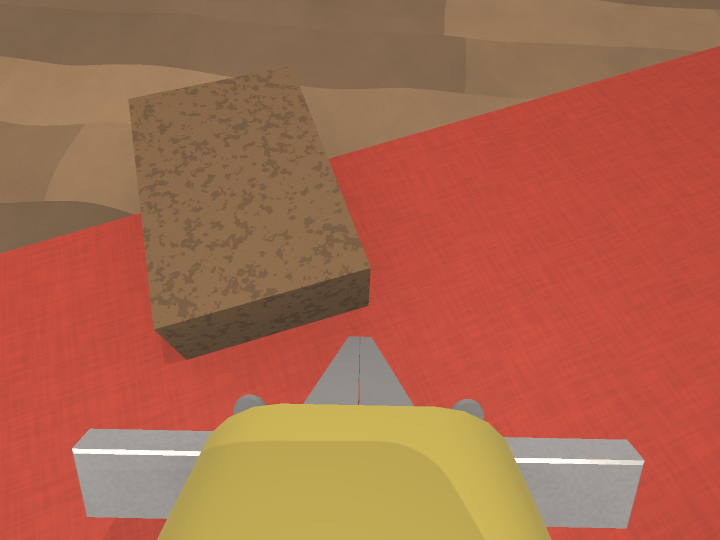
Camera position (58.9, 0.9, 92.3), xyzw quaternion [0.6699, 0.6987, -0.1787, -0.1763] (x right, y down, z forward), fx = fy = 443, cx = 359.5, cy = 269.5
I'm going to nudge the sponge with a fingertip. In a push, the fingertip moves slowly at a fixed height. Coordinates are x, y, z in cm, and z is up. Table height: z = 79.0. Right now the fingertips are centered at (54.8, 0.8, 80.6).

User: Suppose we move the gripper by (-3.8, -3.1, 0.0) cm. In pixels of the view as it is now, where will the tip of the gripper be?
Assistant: (268, 229)

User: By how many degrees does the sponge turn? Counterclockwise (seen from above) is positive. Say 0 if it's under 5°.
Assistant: 0

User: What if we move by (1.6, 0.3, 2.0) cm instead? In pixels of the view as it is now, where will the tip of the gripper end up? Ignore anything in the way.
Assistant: (372, 385)

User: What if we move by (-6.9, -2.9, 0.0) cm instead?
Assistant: (286, 156)

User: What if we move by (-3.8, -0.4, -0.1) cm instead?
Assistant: (350, 231)

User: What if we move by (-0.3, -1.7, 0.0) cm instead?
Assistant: (299, 334)

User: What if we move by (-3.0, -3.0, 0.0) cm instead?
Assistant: (265, 249)
